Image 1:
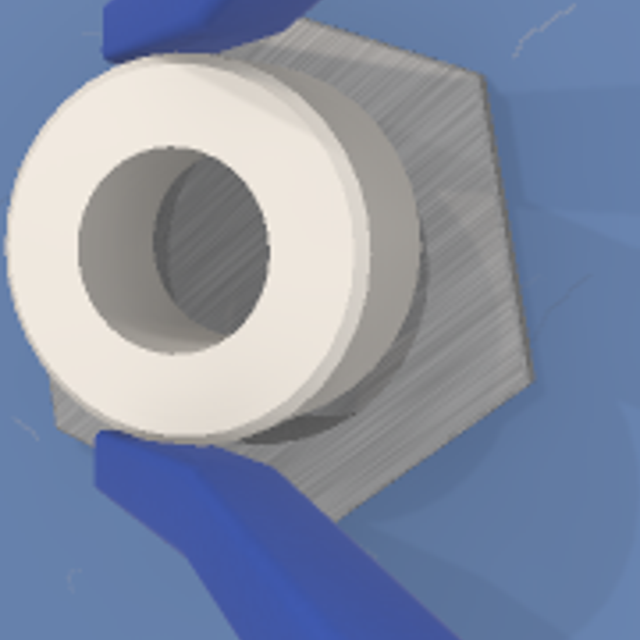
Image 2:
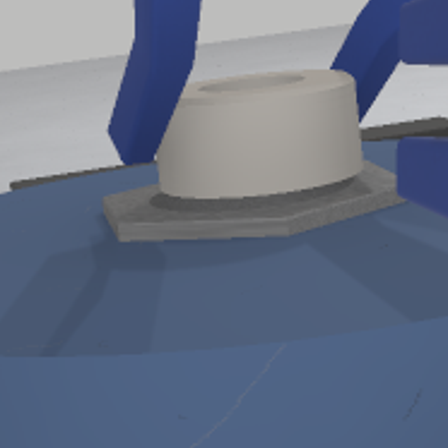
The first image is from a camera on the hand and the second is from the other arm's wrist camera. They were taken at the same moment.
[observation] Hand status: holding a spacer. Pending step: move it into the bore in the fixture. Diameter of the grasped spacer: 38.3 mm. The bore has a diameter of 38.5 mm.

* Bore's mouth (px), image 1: (247, 266)
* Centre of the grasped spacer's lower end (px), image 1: (239, 243)
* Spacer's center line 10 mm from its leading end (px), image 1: (202, 247)
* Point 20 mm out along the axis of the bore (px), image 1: (170, 278)
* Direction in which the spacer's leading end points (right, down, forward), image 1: [0.54, -0.05, 0.84]
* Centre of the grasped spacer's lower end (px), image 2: (261, 177)
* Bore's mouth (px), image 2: (251, 189)
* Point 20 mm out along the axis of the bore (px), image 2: (239, 84)
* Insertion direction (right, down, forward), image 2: [0.11, 0.99, 0.12]
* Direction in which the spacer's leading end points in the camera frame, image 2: [0.11, 0.99, 0.12]
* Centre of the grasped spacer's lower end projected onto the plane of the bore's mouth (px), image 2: (263, 186)
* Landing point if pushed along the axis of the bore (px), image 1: (245, 242)
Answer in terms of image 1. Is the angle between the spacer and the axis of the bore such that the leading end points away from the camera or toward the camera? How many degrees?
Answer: 0°
